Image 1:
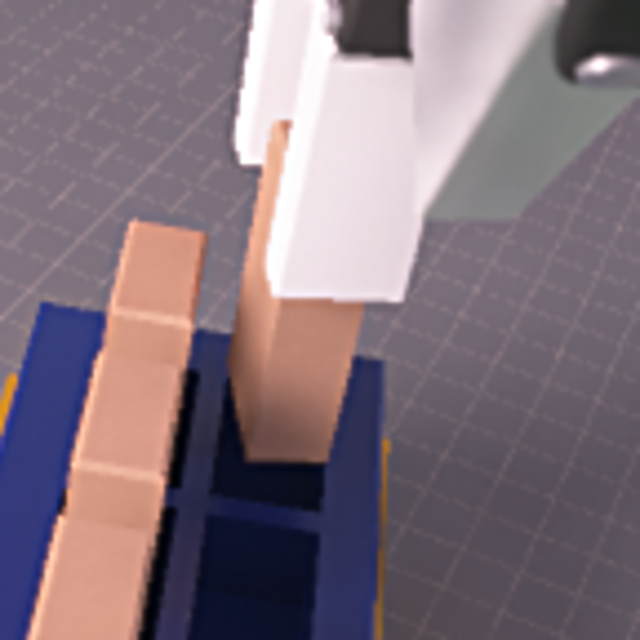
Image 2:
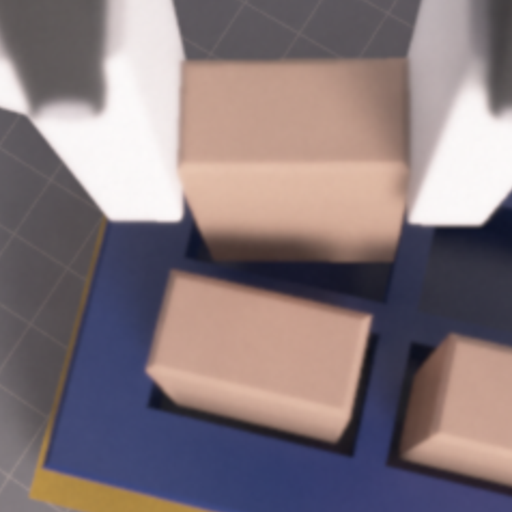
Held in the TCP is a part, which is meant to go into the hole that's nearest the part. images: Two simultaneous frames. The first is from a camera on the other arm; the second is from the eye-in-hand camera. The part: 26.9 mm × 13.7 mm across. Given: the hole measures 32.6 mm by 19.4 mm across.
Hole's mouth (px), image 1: (272, 441)
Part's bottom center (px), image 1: (274, 414)
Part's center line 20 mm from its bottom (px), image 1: (294, 320)
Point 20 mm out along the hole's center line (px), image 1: (292, 353)
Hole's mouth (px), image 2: (297, 222)
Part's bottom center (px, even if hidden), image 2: (303, 217)
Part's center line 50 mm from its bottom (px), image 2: (292, 115)
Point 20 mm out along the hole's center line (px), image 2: (298, 190)
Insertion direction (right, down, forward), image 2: [0.08, 0.24, 0.97]
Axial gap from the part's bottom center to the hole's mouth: 7 mm
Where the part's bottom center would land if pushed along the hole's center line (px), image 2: (303, 228)
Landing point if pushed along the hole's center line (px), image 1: (267, 444)
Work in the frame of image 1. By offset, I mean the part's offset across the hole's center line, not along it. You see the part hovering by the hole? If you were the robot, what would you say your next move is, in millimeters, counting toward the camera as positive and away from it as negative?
-1 mm
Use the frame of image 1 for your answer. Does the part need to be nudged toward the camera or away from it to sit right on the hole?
Away from it
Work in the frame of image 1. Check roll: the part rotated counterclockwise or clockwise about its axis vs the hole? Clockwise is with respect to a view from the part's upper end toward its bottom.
Counterclockwise
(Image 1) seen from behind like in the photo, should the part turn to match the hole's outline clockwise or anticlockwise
clockwise
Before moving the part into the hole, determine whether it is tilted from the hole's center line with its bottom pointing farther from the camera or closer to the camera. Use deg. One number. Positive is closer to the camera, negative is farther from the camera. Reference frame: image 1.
2.0
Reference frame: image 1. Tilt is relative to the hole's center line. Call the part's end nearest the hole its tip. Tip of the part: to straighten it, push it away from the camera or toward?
Away
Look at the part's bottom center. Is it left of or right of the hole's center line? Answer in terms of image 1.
Left
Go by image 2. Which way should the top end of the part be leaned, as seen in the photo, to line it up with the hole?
Right
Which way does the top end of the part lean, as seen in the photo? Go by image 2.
Left
